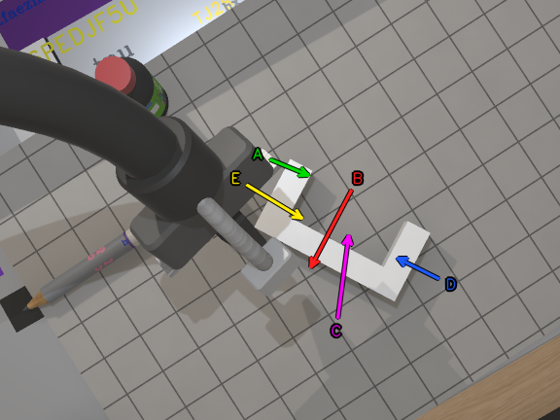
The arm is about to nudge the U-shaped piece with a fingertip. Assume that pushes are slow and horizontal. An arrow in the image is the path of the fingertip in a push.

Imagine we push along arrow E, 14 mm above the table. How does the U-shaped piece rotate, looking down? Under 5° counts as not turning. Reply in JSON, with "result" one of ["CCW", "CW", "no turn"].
{"result": "no turn"}
